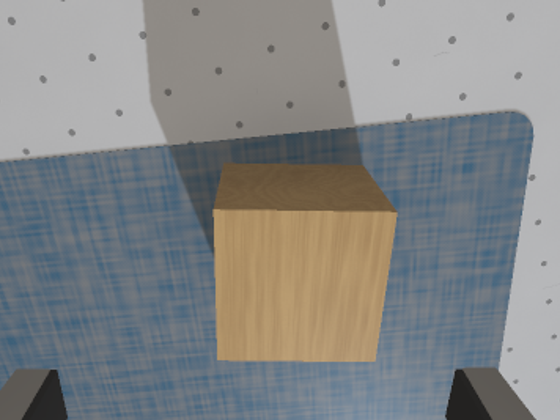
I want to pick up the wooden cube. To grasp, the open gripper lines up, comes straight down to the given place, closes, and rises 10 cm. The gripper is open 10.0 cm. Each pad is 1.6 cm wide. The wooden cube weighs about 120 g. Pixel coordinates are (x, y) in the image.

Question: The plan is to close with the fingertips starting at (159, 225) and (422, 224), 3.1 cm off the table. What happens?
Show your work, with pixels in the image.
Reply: Way in: clear.
The fingers overlap it by 2.8 cm from their tips.
Width at the pads: 5.8 cm
Once gripped, the pads press on it head-on.
Weight: about 120 g
Center of mass: (294, 256), 1.4 cm horizontally from the middle of where it's gripped
The pads can hold that.
Answer: It's held firmly, and lifts cleanly.
